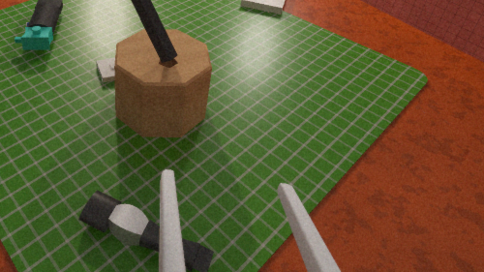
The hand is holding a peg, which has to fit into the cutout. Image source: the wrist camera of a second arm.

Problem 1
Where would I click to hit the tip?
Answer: [169, 58]
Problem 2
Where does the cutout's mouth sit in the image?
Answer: [167, 61]
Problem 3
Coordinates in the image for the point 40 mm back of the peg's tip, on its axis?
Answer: [145, 10]
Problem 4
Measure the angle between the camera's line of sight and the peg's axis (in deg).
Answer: 75 deg
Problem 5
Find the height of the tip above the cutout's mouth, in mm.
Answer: 4.5 mm
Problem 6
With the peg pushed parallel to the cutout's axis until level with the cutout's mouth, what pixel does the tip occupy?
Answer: [169, 63]
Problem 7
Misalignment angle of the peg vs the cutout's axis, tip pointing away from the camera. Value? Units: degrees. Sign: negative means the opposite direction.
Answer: -19
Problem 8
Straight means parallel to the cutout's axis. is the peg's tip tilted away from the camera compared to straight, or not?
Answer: no
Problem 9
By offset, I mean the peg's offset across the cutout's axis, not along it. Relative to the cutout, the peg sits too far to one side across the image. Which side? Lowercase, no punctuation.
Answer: right
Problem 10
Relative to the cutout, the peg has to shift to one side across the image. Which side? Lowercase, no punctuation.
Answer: left
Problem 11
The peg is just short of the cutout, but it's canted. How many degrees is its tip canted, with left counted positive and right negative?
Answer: -29°
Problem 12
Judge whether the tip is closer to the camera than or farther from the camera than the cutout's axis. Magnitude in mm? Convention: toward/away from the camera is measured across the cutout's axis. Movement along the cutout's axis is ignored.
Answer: Closer, 2.1 mm
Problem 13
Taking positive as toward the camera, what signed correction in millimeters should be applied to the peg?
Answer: -2.1 mm
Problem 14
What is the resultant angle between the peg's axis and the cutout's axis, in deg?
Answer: 34 deg
